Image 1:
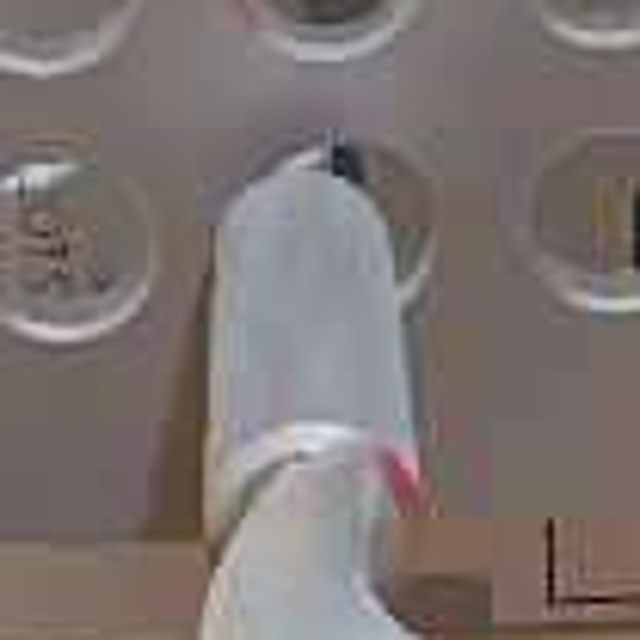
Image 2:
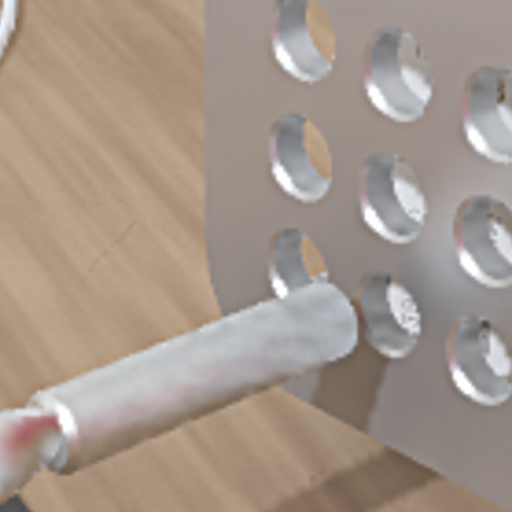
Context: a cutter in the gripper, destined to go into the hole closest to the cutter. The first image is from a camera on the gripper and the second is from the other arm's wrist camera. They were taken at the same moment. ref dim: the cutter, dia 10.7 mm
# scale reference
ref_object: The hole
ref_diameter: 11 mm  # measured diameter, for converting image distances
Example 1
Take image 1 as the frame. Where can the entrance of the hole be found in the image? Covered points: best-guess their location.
(340, 233)
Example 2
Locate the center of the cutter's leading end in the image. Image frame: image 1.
(303, 250)
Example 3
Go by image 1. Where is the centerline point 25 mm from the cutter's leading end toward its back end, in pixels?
(308, 376)
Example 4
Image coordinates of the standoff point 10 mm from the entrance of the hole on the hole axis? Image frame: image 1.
(343, 281)
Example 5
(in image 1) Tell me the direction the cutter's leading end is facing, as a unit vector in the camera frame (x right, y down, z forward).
[-0.06, -0.33, 0.94]
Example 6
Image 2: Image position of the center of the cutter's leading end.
(334, 316)
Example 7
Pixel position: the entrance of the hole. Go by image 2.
(386, 314)
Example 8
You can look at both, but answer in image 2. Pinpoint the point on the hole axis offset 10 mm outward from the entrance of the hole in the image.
(334, 337)
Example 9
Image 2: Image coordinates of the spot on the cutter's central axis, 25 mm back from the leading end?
(196, 374)
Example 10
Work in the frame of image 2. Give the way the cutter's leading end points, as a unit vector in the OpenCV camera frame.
[0.70, -0.34, 0.63]
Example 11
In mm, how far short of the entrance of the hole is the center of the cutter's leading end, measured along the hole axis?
8 mm
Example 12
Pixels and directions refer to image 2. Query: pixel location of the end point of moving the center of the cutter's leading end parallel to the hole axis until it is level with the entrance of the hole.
(374, 299)
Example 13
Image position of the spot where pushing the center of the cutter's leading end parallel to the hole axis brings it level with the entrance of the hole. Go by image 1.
(301, 214)
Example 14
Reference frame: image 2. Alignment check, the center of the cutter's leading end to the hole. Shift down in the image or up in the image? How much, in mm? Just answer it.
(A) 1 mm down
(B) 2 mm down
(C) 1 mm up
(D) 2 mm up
B
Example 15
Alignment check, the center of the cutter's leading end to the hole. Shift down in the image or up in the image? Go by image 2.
down
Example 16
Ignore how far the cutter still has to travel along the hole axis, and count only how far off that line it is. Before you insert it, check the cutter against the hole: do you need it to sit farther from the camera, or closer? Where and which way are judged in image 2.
Closer
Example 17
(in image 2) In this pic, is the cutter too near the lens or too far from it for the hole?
Too far
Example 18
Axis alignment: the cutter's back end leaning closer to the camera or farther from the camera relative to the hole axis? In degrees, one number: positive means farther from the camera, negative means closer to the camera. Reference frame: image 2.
-1
